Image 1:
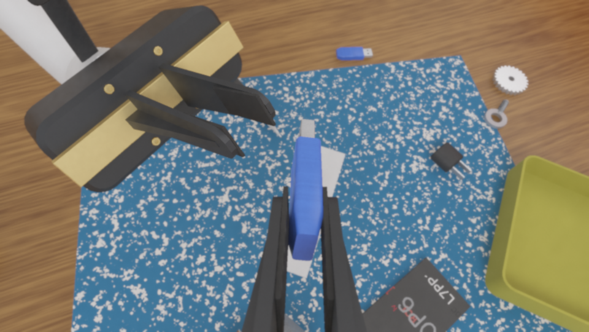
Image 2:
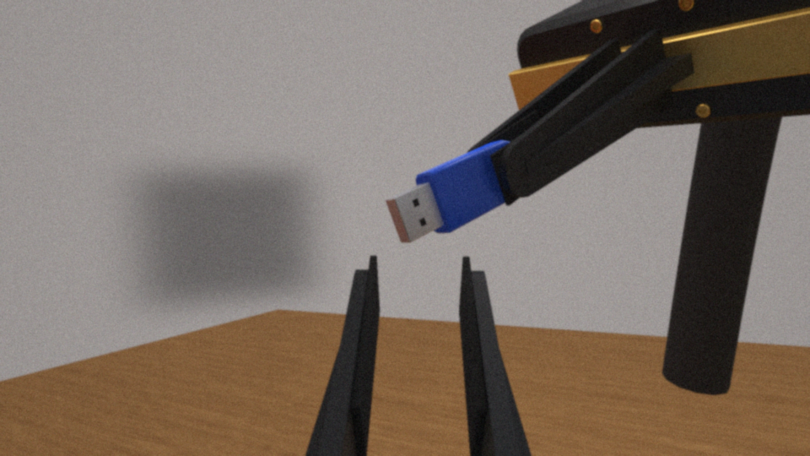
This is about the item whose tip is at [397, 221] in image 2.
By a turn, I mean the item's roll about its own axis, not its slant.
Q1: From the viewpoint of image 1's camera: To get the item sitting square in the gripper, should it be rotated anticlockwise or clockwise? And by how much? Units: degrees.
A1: 8° anticlockwise

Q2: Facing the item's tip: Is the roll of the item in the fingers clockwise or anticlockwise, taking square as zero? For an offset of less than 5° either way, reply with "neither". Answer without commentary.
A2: anticlockwise

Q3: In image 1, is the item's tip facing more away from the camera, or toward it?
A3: away
